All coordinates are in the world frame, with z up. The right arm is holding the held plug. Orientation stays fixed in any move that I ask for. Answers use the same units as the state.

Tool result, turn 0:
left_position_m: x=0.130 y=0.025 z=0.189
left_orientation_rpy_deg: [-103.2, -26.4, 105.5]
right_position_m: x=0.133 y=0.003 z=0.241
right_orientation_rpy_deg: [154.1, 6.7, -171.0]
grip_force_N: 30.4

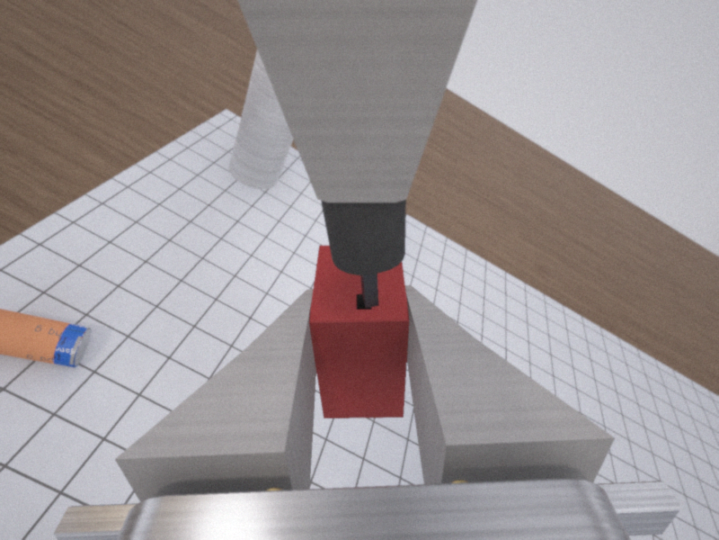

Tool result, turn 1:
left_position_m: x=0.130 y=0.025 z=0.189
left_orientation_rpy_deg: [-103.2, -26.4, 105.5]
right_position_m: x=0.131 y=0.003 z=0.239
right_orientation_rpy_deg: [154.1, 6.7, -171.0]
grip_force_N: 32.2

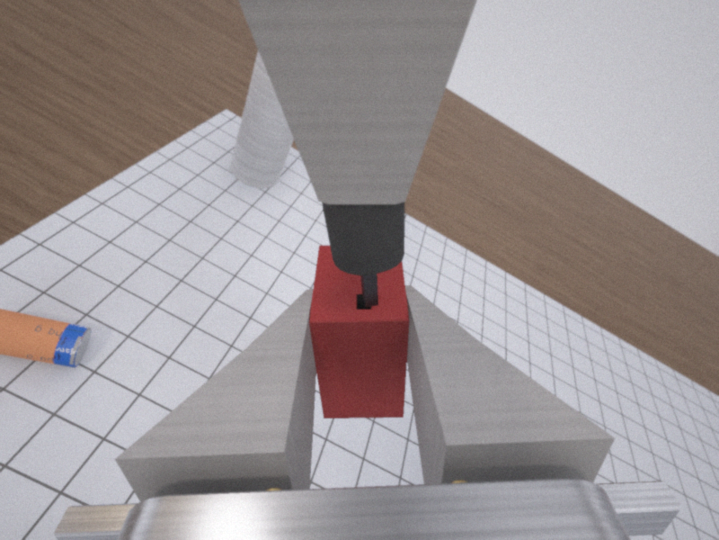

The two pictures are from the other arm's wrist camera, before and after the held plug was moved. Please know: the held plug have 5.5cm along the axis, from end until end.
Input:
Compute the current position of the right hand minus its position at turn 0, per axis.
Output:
x=-0.002 y=0.000 z=-0.002
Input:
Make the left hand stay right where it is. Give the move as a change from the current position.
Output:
x=0.000 y=0.000 z=0.000
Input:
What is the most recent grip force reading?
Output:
32.2 N
